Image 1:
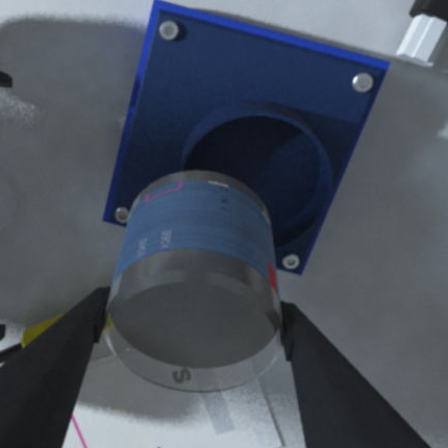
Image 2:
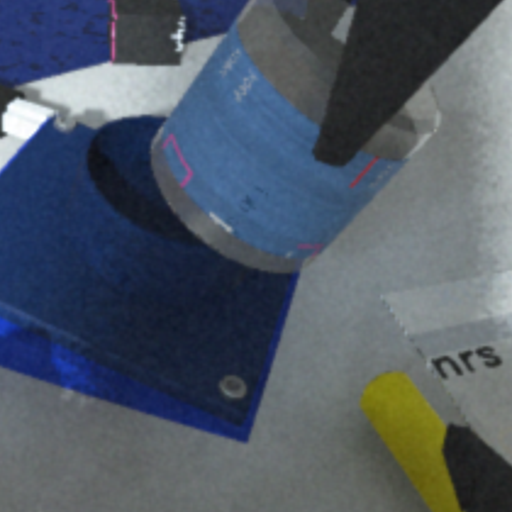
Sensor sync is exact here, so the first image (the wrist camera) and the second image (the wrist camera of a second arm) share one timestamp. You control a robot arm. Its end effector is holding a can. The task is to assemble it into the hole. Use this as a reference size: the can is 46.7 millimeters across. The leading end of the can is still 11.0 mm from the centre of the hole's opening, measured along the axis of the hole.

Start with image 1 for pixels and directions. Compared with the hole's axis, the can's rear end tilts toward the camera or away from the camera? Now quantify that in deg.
13° away
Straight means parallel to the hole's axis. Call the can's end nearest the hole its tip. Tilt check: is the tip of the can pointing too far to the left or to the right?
right
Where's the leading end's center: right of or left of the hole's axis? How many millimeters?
19.1 mm left
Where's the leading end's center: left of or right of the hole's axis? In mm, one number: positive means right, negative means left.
-19.1
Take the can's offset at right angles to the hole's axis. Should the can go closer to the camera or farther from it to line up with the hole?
Closer
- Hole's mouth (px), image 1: (253, 186)
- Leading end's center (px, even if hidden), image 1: (198, 226)
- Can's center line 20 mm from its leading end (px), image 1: (196, 267)
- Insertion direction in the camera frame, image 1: [0.11, -0.36, 0.93]
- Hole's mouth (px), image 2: (181, 175)
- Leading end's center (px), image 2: (234, 198)
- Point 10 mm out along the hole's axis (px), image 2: (193, 145)
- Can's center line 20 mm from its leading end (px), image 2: (283, 138)
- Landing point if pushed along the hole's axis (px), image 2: (219, 232)
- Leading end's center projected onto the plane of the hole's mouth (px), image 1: (199, 213)
